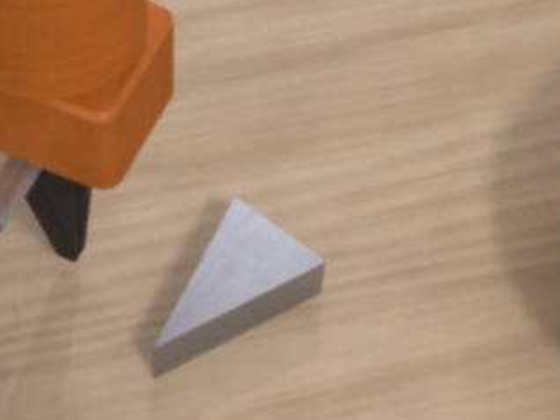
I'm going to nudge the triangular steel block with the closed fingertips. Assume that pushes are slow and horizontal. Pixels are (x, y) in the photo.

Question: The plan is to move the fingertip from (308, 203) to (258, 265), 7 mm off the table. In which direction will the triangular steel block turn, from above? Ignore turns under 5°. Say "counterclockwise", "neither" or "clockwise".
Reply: neither
